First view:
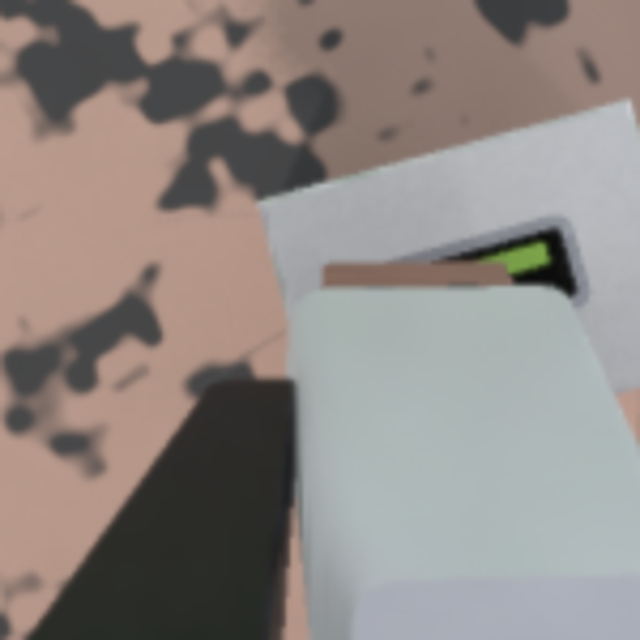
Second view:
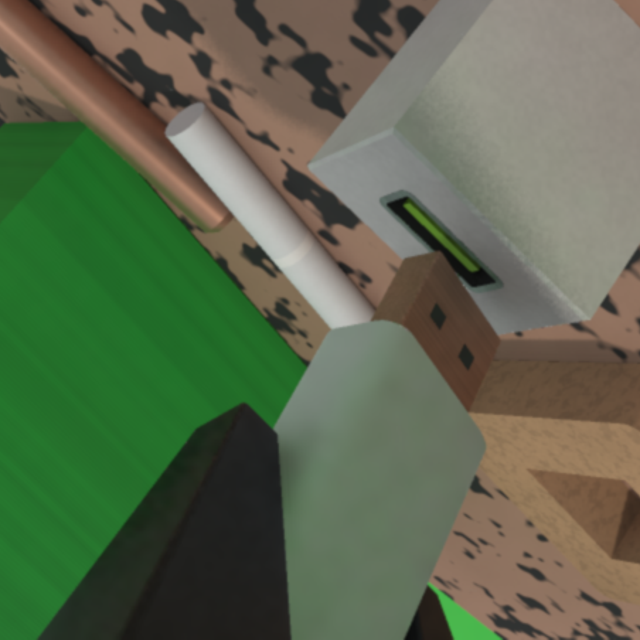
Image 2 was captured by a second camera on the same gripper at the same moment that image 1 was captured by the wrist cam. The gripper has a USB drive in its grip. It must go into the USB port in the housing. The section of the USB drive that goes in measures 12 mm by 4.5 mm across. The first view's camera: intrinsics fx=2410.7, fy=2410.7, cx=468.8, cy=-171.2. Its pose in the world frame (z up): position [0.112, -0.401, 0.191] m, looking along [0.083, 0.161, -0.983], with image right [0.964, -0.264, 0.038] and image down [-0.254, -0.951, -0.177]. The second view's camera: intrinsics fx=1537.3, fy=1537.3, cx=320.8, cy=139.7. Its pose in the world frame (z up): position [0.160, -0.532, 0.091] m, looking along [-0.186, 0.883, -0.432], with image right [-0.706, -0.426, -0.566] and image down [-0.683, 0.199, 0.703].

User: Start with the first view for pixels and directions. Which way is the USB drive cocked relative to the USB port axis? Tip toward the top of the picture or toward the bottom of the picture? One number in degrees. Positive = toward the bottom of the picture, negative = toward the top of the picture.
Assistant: -18
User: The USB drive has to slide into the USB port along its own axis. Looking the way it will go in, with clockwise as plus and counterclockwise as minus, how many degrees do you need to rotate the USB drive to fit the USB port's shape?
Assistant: -15°
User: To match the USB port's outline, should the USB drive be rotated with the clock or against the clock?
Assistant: against
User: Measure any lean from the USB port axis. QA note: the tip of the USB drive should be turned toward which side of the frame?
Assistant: Right
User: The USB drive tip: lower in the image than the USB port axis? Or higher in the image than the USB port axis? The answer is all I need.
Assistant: Lower
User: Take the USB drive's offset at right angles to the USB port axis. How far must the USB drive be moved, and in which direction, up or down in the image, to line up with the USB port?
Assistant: 1 mm up
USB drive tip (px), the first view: (413, 294)
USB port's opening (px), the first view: (481, 285)
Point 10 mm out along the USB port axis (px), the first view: (488, 286)
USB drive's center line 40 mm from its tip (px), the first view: (485, 558)
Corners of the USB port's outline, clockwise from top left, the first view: (383, 274), (560, 225), (579, 295), (401, 345)
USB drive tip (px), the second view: (453, 298)
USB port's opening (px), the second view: (441, 242)
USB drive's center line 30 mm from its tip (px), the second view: (330, 545)
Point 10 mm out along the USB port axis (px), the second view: (384, 320)
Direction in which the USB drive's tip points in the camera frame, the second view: [0.40, -0.61, 0.69]
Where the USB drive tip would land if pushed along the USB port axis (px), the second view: (470, 274)
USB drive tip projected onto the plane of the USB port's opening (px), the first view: (412, 294)
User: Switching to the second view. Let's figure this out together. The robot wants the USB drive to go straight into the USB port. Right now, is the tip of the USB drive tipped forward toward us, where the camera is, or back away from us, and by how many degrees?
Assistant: Back away from us, 17 degrees.
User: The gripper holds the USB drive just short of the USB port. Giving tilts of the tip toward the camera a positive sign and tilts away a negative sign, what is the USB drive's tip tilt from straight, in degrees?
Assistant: -17°
